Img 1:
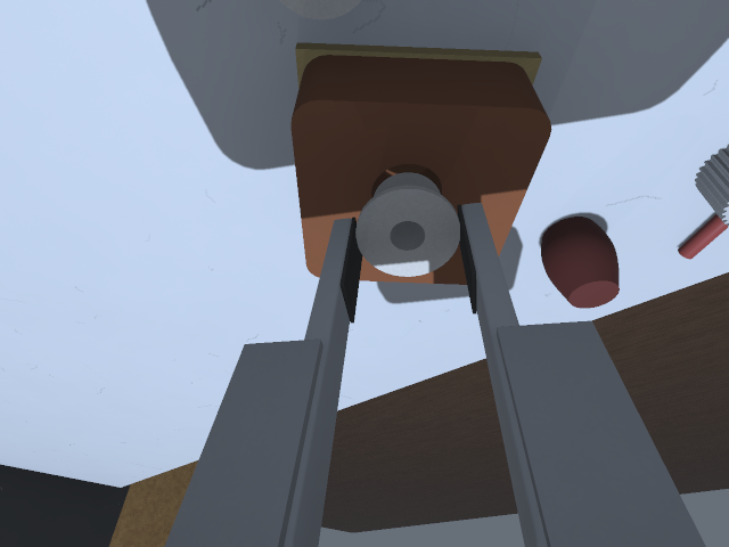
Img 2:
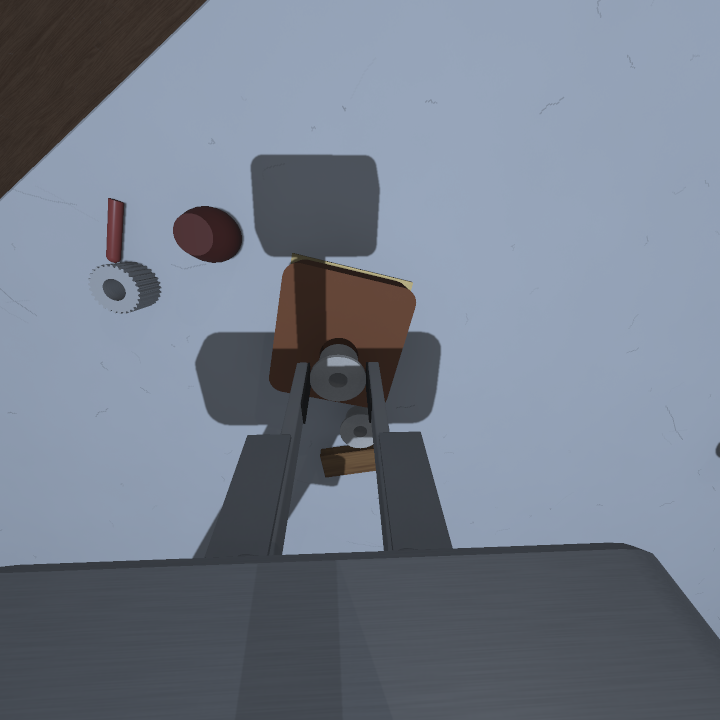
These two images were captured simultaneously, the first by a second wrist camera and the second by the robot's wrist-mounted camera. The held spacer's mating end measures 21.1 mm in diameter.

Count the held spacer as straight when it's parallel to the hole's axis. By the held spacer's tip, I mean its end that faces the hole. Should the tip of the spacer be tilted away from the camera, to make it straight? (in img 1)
No
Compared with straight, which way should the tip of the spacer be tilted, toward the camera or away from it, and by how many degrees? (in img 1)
Toward the camera, 12.2°
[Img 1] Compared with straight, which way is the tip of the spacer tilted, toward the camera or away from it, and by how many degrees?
Away from the camera, 12.2°
